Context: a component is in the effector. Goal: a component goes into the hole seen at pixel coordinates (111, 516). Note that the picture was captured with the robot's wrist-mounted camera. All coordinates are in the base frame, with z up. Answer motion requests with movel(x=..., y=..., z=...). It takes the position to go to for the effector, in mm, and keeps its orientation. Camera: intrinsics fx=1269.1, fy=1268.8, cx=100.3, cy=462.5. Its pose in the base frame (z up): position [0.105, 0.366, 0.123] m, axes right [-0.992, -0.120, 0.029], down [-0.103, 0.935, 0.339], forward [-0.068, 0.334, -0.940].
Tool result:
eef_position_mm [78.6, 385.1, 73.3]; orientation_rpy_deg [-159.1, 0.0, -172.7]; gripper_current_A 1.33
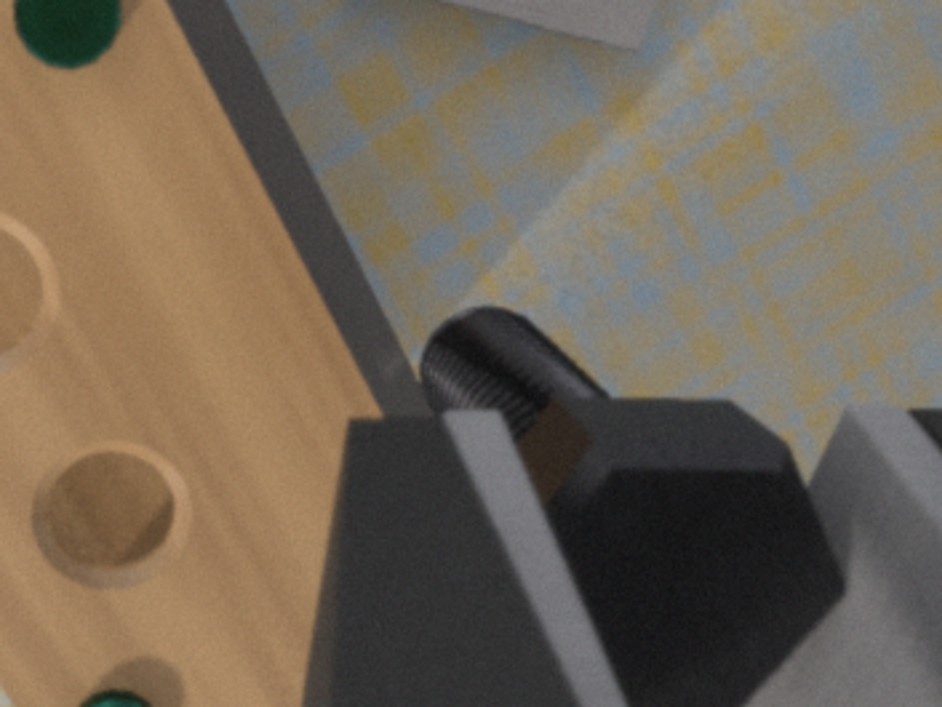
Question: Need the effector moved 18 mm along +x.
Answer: movel(x=96.6, y=385.1, z=73.3)
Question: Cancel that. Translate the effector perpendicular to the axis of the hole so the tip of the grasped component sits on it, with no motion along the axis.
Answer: movel(x=99.7, y=400.1, z=73.3)
